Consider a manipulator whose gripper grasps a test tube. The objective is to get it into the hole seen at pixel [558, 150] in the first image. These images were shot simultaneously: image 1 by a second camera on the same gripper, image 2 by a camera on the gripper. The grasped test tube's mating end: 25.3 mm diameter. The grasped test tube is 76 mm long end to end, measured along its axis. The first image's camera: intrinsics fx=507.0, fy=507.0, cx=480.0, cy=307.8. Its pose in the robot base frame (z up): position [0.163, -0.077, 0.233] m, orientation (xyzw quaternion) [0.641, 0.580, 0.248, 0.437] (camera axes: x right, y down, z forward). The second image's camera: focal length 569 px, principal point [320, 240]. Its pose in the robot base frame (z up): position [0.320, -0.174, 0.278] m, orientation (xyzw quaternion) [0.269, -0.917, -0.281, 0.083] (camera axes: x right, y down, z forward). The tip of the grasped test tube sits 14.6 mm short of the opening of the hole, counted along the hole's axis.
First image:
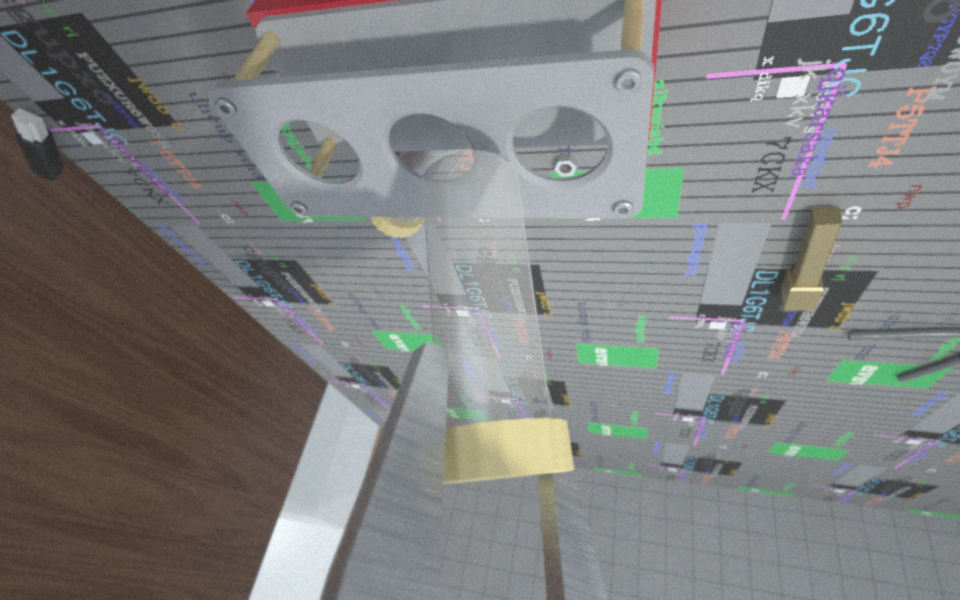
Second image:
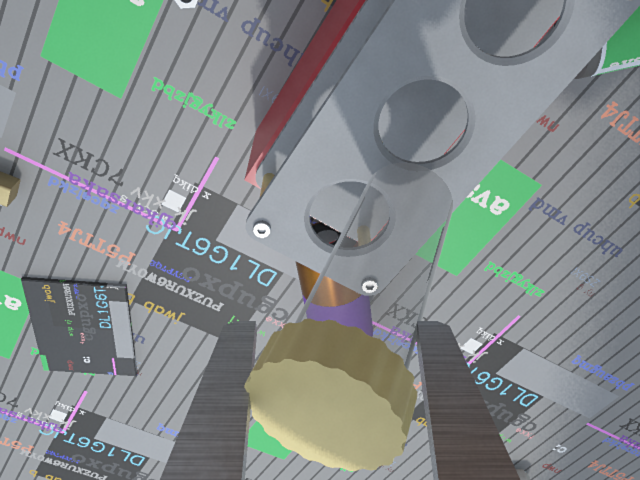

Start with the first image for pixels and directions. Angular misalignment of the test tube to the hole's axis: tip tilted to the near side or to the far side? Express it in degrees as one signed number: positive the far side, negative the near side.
-9

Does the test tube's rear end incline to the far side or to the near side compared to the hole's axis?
far side

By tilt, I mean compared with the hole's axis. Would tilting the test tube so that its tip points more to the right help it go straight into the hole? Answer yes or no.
yes
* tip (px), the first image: [469, 177]
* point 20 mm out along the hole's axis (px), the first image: [549, 204]
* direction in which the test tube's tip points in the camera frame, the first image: [-0.10, -0.94, 0.33]
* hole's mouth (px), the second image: [349, 219]
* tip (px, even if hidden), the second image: [408, 200]
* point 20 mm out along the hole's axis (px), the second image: [352, 255]
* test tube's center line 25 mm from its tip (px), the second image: [387, 253]
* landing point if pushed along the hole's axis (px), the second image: [402, 176]
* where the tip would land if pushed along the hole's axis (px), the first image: [479, 139]

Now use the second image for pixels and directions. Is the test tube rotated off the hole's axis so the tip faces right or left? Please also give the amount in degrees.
20° right

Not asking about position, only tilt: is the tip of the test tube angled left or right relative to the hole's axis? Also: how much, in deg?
20° right
